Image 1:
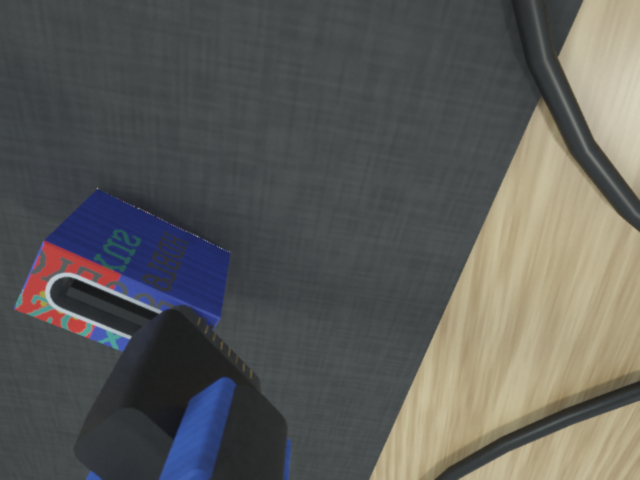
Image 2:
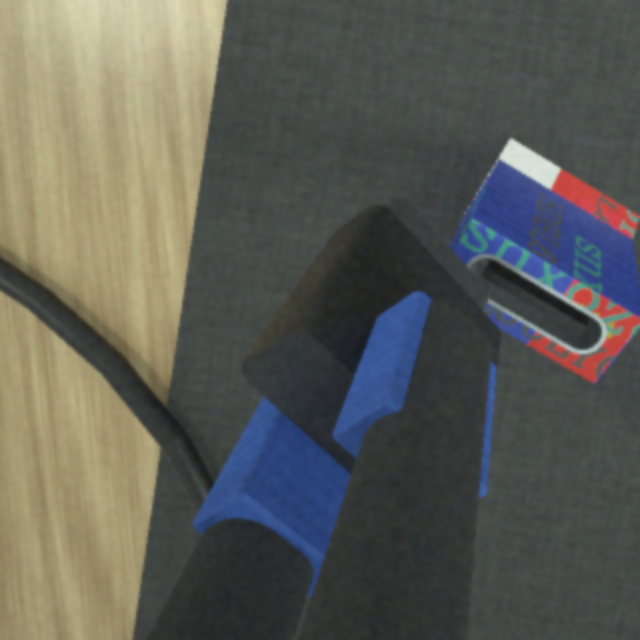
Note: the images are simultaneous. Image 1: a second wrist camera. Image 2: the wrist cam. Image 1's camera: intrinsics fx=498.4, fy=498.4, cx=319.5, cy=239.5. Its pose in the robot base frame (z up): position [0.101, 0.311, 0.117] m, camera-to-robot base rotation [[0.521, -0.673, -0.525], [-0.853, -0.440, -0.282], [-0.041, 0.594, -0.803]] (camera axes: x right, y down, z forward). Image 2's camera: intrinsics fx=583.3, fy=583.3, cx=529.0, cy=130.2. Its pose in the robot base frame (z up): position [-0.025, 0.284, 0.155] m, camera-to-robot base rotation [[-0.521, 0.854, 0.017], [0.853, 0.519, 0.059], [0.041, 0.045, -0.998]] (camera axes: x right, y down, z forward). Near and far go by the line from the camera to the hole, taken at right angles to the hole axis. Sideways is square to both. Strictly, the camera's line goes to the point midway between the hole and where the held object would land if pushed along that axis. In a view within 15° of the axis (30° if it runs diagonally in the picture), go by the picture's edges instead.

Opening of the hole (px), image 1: [119, 314]
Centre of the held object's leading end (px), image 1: [213, 353]
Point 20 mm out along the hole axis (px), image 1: [91, 370]
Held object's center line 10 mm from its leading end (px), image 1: [208, 377]
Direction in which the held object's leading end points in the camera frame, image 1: [-0.08, -0.31, 0.95]
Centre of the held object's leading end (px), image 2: [434, 254]
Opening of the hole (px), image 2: [534, 304]
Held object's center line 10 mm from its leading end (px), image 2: [421, 285]
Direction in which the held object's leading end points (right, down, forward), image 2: [0.08, -0.36, 0.93]
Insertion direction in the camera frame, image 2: [0.10, -0.28, 0.96]
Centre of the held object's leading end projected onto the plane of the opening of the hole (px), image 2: [436, 251]
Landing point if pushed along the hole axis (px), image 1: [214, 349]
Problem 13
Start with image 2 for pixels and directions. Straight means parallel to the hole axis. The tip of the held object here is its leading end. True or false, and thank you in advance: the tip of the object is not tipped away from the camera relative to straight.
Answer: True
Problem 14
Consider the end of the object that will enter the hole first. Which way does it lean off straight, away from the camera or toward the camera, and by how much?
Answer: Toward the camera, 4.6°
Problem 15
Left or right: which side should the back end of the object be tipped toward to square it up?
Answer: Left
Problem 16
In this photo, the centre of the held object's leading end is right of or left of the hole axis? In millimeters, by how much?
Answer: Left, 22.5 mm
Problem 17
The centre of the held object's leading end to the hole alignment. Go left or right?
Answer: Right
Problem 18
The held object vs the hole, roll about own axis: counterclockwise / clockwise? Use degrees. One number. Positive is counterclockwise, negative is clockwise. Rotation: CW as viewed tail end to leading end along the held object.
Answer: -21.8
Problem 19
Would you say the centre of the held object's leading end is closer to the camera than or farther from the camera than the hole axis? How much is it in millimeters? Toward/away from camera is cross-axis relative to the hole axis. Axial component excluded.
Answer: Closer, 4.4 mm
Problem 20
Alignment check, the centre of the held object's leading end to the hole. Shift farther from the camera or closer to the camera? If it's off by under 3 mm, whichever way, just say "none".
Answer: Farther
